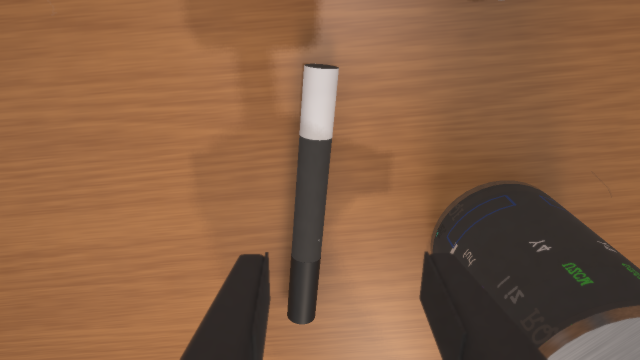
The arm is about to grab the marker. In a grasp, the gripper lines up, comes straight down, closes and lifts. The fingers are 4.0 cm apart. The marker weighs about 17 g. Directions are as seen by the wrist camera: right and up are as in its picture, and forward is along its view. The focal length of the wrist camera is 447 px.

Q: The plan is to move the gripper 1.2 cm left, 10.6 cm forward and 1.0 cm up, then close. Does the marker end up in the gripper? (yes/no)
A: no
